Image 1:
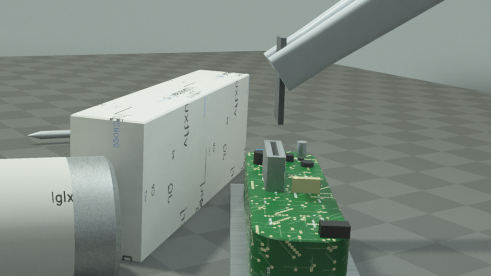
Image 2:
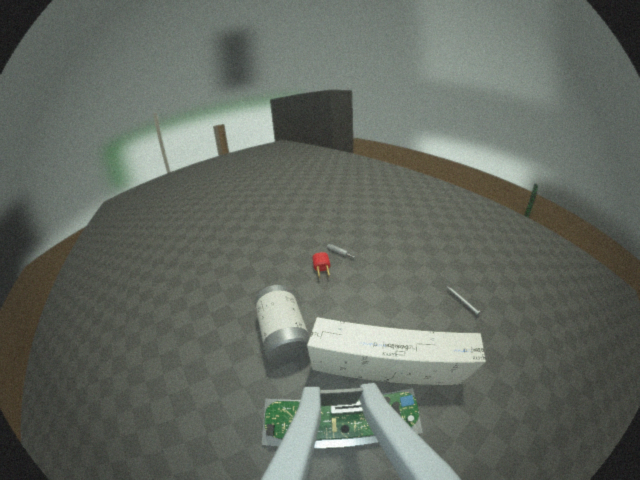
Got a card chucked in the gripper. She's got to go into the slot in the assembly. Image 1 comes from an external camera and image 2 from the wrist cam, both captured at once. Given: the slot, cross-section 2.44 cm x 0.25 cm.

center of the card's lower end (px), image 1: (278, 120)
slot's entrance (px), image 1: (274, 148)
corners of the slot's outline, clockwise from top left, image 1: (269, 141), (275, 141), (279, 155), (273, 155)
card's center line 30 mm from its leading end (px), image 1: (281, 41)
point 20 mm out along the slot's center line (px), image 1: (277, 99)
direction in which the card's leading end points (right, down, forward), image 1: [-0.03, 0.99, 0.16]
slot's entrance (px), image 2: (351, 406)
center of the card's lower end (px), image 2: (338, 404)
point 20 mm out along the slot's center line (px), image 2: (353, 400)
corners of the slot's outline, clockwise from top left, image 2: (334, 406), (368, 403), (368, 406), (334, 409)
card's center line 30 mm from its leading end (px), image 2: (341, 391)
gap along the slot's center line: 13.4 mm
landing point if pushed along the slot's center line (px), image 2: (337, 408)
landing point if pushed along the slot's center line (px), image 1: (276, 154)

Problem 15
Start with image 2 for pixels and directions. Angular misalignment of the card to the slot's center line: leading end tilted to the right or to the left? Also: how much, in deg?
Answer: left, 3 deg

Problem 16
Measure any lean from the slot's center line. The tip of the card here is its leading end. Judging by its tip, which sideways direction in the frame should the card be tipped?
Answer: Right
